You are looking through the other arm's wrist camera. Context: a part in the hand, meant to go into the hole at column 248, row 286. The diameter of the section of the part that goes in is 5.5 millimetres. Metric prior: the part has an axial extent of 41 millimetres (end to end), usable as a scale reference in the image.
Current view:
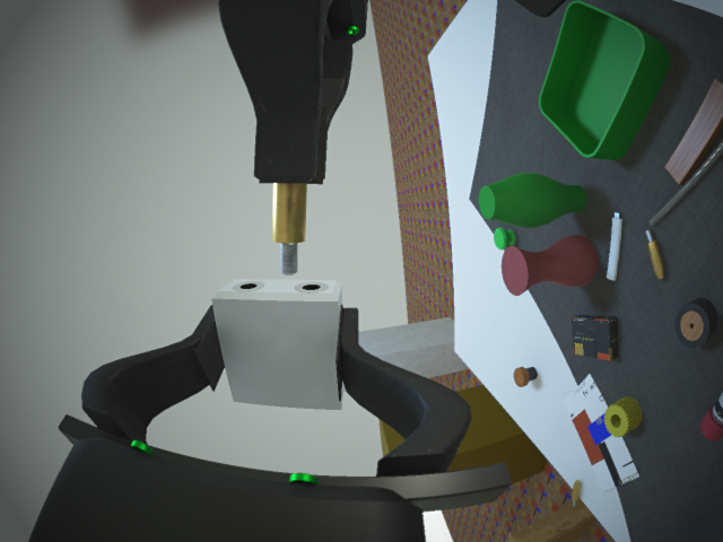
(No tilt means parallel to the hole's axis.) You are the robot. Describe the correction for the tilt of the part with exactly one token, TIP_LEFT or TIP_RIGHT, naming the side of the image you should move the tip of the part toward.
TIP_RIGHT
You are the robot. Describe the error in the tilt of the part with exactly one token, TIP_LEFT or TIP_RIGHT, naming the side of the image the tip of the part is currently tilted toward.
TIP_LEFT
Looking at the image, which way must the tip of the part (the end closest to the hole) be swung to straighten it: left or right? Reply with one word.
right
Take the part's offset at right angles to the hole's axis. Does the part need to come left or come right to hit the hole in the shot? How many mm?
Left, 13.6 mm
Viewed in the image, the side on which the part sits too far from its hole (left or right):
Right
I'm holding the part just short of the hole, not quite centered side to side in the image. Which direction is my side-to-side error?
Rightward.
